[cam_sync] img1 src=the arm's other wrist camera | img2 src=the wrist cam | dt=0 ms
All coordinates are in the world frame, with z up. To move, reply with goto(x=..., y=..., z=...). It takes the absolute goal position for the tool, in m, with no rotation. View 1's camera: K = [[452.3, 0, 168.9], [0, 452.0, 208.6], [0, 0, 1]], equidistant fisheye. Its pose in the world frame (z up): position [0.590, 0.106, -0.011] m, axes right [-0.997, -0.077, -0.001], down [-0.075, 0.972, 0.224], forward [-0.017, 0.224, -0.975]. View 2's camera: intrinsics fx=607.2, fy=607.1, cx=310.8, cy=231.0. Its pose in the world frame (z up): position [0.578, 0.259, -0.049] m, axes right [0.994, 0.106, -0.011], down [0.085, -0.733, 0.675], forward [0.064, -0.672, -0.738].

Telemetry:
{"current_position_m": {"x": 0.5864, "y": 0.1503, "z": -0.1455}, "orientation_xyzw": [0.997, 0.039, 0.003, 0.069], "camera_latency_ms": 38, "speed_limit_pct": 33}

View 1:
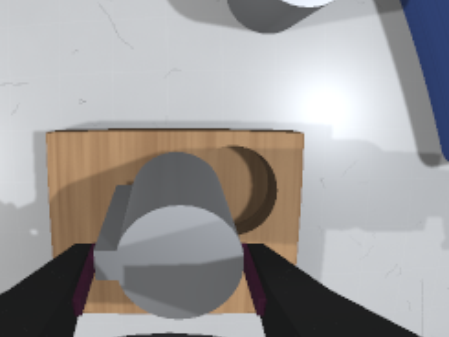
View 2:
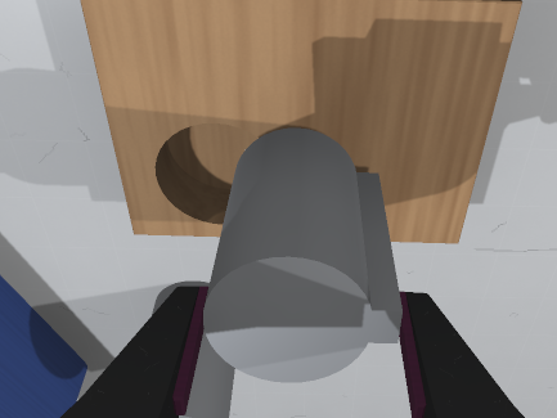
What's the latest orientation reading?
[0.997, 0.039, 0.003, 0.069]
